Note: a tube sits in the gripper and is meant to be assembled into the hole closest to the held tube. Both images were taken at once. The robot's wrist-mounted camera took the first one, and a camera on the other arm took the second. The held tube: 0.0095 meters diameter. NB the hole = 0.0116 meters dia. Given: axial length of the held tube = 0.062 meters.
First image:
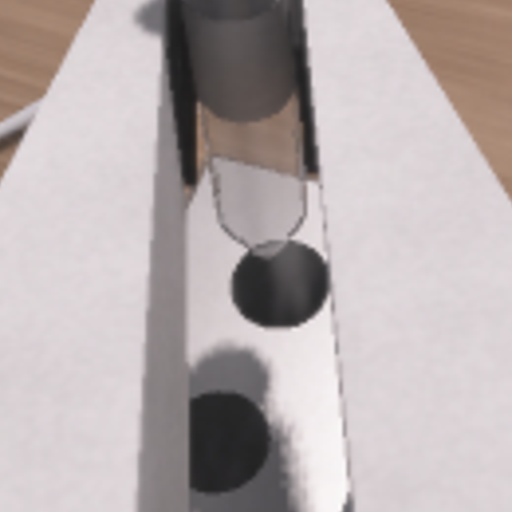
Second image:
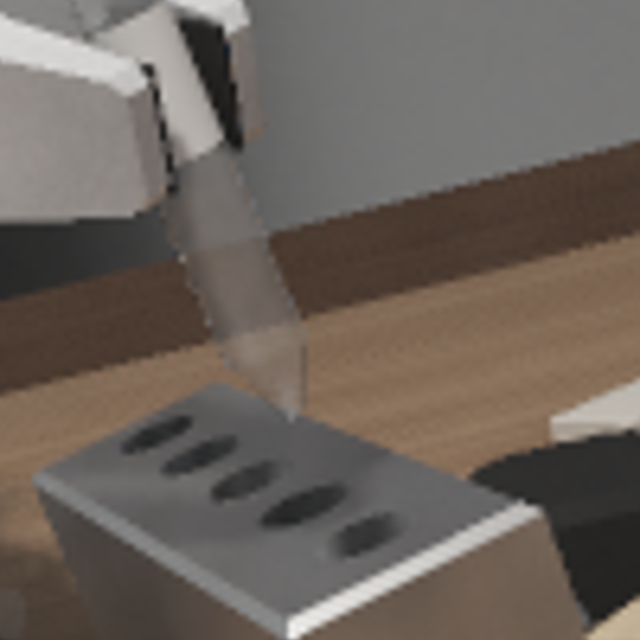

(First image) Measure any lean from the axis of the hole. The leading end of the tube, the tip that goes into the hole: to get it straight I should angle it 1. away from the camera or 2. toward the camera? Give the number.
2

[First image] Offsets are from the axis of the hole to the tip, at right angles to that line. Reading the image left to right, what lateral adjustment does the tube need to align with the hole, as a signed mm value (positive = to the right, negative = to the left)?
+0.8 mm

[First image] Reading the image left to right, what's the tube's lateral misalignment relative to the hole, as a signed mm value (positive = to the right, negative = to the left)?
-0.8 mm

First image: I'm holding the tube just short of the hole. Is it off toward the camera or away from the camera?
It's off toward the camera.
